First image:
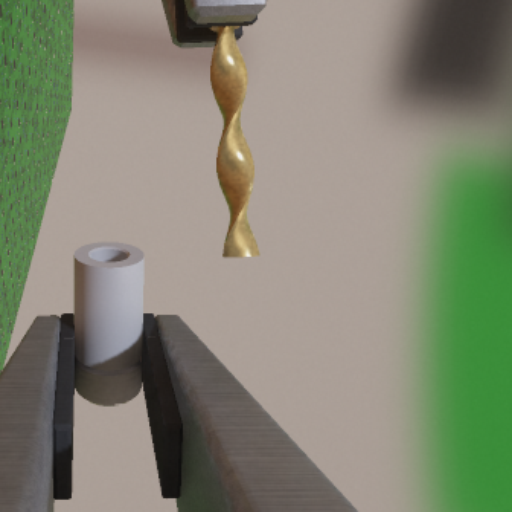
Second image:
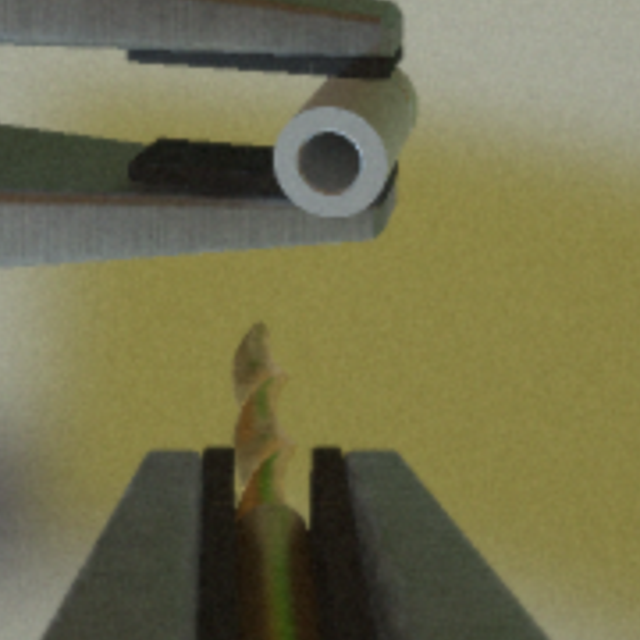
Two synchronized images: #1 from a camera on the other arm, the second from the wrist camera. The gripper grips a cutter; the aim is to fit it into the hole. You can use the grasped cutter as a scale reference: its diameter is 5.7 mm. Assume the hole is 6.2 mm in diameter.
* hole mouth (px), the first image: (109,254)
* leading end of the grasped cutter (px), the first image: (241,256)
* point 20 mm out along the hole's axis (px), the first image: (110,132)
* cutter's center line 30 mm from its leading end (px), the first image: (227,61)
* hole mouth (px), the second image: (329,162)
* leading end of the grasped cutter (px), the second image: (258,348)
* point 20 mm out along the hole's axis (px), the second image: (283,230)
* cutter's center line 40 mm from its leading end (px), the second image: (273,567)
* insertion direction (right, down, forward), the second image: [0.23, -0.25, 0.94]
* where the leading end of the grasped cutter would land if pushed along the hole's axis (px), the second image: (263,339)
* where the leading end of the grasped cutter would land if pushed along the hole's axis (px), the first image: (240,269)
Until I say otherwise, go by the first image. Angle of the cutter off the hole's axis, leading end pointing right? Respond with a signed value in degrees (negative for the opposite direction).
5
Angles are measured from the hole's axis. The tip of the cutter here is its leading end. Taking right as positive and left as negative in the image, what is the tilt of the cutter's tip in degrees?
5°
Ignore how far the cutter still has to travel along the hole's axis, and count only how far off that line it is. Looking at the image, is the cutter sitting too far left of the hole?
No
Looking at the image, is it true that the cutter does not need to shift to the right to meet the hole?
Yes
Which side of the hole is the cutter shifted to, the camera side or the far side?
The camera side, 3 mm.
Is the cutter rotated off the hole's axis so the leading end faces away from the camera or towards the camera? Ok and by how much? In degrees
towards, 15°
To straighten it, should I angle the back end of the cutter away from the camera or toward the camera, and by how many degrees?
Toward the camera, 15 degrees
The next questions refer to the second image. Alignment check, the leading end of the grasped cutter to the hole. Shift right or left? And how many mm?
right, 7 mm
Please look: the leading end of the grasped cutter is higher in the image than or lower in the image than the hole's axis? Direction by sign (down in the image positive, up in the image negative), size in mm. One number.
20
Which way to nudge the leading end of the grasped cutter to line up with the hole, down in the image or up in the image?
up
